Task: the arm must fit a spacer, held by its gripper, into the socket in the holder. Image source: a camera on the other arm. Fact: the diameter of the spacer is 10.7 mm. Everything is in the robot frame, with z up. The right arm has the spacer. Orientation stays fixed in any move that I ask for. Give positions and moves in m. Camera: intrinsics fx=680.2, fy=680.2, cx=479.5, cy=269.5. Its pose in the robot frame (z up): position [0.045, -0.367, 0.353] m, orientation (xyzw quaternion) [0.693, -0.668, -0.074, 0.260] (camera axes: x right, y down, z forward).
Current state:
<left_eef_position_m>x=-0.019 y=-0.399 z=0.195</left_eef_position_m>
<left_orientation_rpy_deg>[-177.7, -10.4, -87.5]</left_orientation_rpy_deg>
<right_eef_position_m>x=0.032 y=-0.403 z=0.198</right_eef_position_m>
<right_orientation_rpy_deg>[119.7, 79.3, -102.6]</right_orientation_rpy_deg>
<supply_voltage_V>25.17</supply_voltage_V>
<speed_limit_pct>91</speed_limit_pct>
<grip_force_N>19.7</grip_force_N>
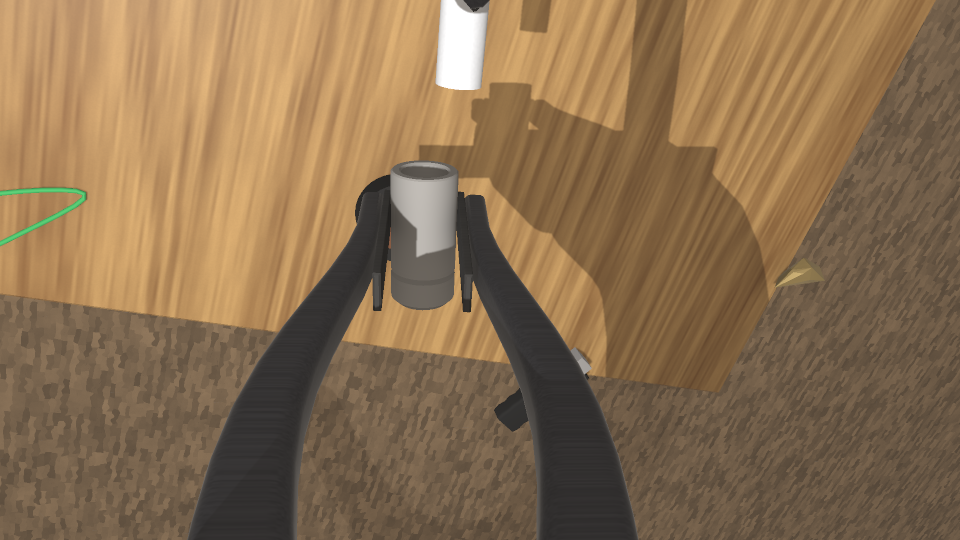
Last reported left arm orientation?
[-177.7, -10.4, -87.5]
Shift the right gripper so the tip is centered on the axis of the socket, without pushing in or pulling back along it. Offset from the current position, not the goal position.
x=0.000 y=0.007 z=-0.001
